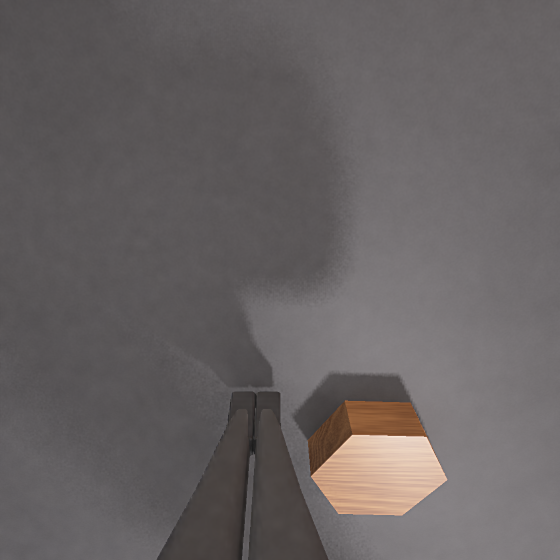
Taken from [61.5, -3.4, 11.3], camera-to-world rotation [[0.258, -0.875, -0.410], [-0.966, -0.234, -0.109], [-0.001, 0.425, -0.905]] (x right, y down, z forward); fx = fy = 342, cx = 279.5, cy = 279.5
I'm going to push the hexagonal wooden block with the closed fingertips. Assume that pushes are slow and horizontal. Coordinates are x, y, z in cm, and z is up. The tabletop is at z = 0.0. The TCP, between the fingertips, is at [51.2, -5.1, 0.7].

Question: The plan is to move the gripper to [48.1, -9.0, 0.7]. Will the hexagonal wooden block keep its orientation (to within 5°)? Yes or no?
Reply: No

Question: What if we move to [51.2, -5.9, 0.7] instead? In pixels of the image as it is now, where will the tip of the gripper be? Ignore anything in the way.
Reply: [274, 403]

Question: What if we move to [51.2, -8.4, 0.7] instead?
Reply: [332, 415]

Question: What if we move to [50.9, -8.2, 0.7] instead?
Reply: [326, 419]
